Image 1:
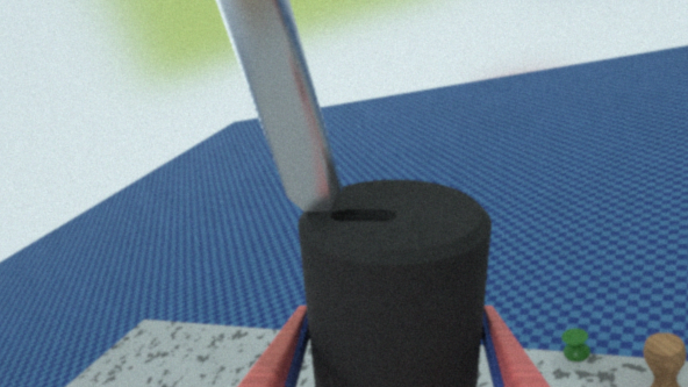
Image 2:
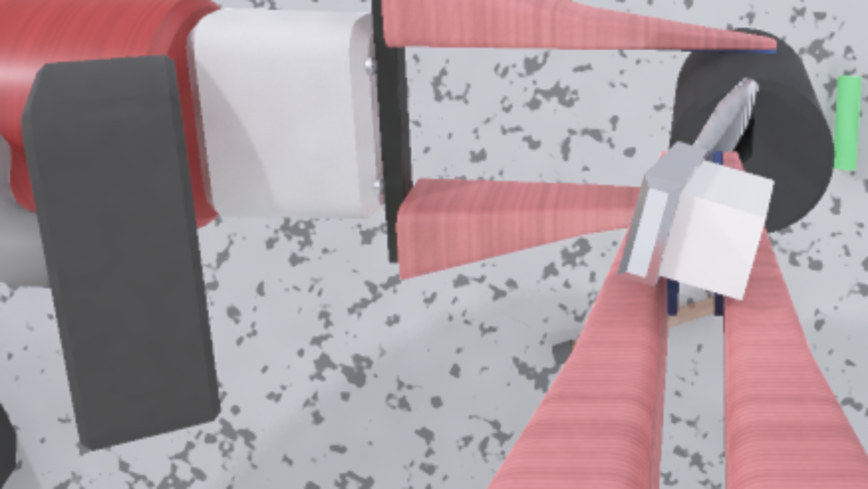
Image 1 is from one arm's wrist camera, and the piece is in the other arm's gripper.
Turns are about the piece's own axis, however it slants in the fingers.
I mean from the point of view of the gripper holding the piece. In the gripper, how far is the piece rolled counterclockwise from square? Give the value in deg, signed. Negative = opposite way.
-15
